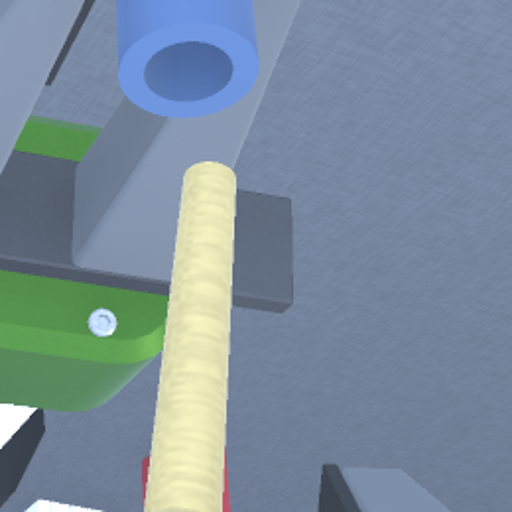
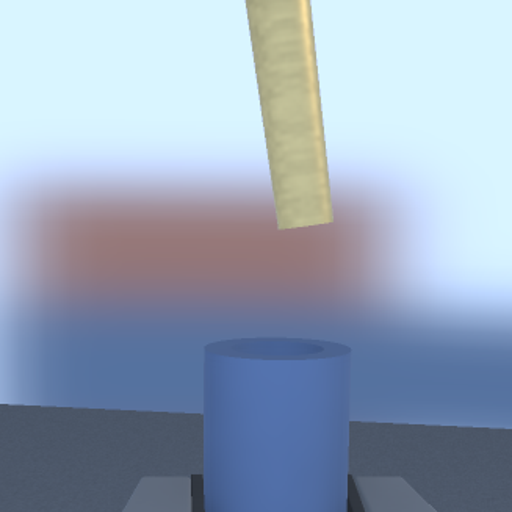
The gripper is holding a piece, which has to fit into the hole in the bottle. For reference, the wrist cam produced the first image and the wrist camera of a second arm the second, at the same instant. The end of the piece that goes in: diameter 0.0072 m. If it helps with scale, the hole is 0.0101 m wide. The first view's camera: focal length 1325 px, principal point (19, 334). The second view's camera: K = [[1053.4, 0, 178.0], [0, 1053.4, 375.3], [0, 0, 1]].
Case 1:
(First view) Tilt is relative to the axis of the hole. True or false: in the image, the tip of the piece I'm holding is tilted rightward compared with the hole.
True
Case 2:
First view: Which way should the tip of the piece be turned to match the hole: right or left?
Left
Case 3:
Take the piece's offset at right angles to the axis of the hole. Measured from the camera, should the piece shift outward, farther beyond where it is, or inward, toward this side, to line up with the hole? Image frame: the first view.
Inward
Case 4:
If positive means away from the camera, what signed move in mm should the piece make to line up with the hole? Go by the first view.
-2.8 mm
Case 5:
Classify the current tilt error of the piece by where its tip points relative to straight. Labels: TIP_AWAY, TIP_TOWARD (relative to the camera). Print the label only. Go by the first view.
TIP_AWAY
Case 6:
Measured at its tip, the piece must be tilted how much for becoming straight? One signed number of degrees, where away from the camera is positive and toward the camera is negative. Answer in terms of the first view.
-6°
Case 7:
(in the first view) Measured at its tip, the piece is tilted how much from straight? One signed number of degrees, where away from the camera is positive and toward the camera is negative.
+6°
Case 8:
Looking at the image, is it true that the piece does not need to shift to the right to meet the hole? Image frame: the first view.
Yes
